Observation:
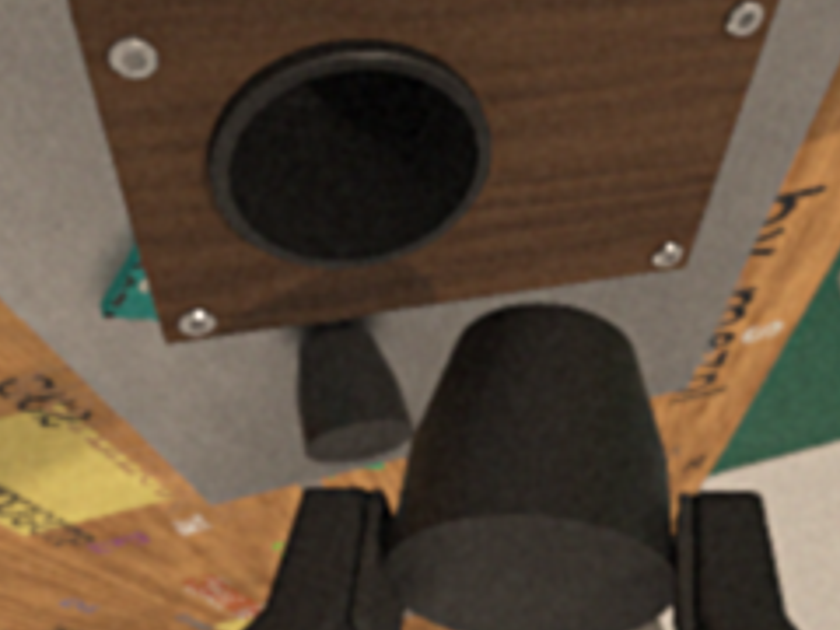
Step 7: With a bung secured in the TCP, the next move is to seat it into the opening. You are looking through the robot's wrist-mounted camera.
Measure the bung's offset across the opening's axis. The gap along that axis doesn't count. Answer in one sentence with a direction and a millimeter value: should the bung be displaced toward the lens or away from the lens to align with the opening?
It should be displaced 11.9 mm toward the lens.

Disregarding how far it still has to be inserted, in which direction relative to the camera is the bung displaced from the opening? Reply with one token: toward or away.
away

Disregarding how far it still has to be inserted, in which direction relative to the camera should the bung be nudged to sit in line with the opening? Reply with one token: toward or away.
toward

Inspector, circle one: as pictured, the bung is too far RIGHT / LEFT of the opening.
Right

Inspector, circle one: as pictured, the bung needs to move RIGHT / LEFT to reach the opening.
Left

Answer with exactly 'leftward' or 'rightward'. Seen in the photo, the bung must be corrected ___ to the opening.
leftward

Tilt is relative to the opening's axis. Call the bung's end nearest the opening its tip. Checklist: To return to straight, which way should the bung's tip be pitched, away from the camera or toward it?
The tip should be pitched 6° toward the camera.

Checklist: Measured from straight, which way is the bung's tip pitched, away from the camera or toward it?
The tip is pitched 6° away from the camera.

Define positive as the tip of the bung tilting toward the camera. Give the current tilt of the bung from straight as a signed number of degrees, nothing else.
-6

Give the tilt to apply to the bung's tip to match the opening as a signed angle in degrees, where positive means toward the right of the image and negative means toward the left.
-20°
